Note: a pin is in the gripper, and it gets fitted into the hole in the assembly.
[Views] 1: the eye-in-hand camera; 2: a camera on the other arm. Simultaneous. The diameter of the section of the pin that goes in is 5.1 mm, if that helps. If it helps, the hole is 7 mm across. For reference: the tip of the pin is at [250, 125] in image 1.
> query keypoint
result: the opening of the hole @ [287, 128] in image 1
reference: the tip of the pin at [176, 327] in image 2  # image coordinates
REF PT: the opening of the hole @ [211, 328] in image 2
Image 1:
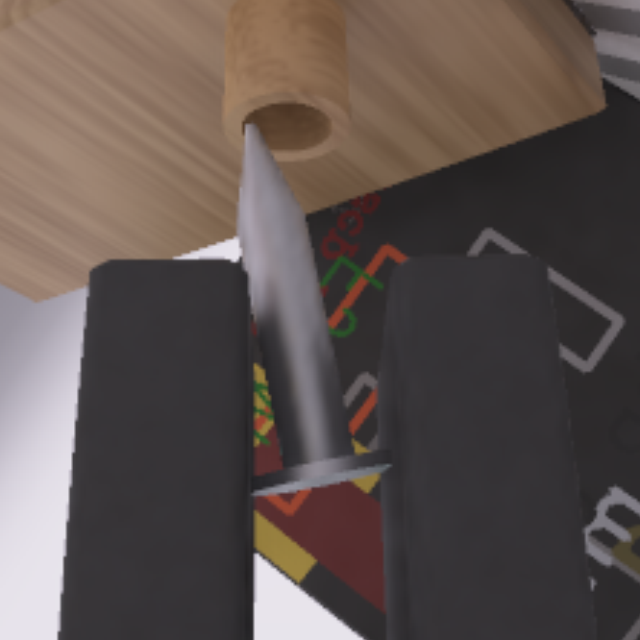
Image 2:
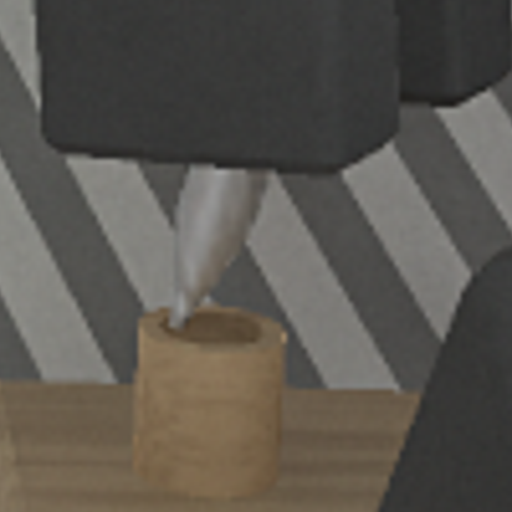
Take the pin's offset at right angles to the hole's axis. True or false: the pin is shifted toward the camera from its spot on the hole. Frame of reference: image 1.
True
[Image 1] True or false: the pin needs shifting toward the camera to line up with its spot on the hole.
False
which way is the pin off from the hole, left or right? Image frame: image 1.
left
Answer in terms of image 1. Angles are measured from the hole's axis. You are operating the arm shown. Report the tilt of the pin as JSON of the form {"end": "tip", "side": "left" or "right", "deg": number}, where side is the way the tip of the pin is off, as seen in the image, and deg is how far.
{"end": "tip", "side": "left", "deg": 11}
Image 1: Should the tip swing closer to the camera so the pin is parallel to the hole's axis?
no
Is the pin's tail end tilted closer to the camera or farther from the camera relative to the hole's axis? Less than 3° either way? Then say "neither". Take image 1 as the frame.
farther
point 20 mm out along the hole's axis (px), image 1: [289, 372]
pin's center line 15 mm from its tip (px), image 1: [289, 317]
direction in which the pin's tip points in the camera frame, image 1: [-0.19, -0.91, 0.38]
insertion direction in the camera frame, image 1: [0.00, -0.82, 0.58]
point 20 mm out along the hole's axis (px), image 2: [224, 41]
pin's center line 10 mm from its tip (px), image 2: [224, 190]
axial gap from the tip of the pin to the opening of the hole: 0.5 mm
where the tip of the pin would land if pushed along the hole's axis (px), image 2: [176, 335]
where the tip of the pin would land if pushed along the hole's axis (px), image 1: [250, 119]
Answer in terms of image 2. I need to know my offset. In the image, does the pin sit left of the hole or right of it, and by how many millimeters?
Left of it, 2.3 mm
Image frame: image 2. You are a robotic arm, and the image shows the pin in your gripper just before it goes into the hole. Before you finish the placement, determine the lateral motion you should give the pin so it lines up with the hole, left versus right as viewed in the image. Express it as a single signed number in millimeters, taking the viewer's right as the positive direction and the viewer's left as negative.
+2.3 mm
